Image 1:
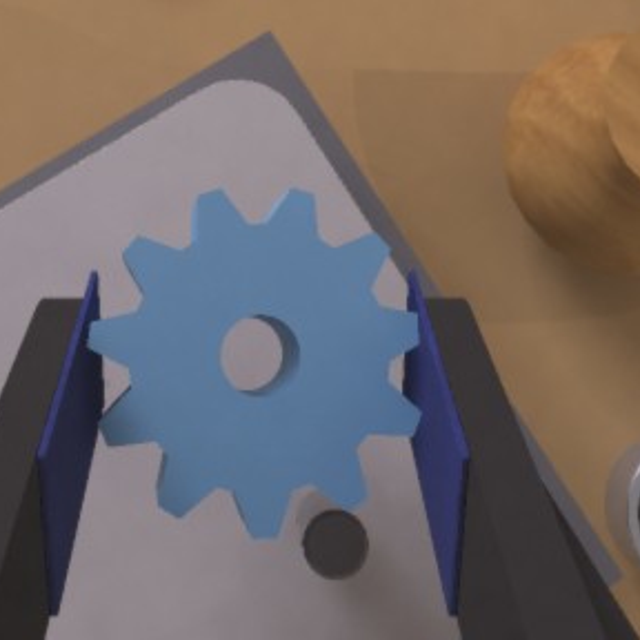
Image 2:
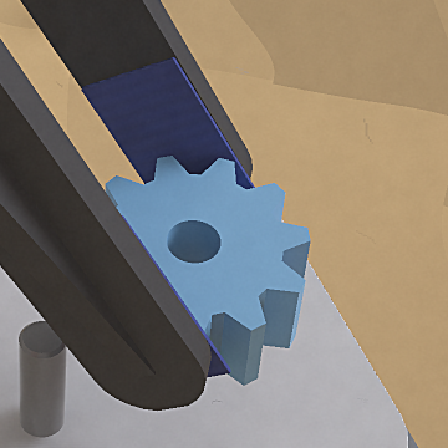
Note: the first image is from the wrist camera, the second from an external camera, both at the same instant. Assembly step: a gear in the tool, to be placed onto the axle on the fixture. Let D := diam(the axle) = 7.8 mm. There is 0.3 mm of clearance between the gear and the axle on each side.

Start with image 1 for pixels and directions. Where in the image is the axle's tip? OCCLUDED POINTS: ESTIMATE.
(336, 545)
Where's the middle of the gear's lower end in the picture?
(247, 353)
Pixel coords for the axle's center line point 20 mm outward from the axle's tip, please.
(351, 578)
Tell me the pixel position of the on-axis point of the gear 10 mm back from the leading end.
(255, 354)
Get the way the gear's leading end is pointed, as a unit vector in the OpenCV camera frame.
[-0.10, 0.21, 0.97]
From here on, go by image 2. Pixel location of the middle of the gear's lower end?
(189, 298)
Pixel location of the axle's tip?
(42, 336)
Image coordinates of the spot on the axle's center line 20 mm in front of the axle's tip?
(43, 251)
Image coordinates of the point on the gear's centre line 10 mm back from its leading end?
(192, 260)
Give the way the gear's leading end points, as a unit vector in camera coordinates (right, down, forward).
[0.01, 0.69, 0.72]
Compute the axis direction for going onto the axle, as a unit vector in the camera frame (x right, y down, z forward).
[-0.04, 0.76, 0.65]
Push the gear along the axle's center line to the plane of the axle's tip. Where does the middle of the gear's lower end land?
(187, 316)
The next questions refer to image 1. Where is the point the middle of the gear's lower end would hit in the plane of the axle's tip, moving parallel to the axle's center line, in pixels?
(247, 353)
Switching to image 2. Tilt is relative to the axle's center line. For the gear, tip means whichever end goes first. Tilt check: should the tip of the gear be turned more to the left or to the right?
left
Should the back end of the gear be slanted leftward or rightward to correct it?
It should be slanted rightward.
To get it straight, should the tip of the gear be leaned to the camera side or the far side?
Lean it 6° to the camera side.
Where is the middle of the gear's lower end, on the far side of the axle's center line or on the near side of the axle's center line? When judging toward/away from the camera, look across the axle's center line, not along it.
far side
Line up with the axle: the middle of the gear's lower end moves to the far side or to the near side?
near side
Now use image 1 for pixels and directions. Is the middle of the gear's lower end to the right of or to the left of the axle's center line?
left
